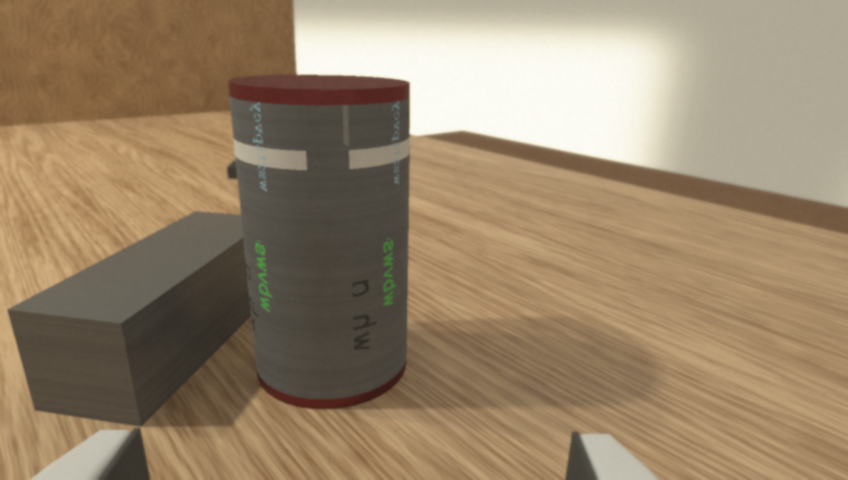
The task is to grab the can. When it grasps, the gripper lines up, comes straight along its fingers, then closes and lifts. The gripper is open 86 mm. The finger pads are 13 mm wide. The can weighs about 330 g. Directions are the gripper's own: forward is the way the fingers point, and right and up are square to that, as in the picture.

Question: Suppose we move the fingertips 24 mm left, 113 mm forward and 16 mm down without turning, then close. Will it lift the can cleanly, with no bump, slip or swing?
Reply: Yes

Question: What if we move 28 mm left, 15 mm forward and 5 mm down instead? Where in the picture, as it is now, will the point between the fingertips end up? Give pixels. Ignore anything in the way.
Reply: (243, 424)

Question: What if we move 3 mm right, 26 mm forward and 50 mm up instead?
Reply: (380, 185)

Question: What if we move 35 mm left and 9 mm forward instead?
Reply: (204, 423)

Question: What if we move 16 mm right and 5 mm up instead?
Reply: (437, 433)

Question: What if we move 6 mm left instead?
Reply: (327, 453)

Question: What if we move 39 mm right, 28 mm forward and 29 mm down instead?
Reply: (512, 466)
